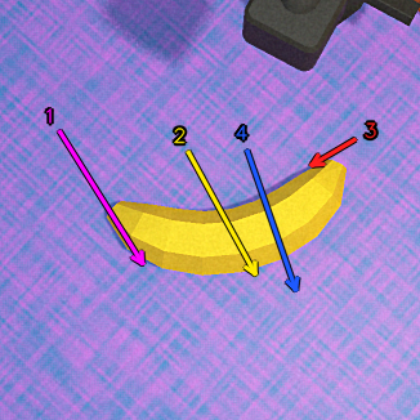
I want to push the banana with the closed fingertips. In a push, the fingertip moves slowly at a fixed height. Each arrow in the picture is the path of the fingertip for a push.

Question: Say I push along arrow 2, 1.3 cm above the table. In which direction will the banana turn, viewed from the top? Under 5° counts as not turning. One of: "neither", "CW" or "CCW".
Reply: CCW
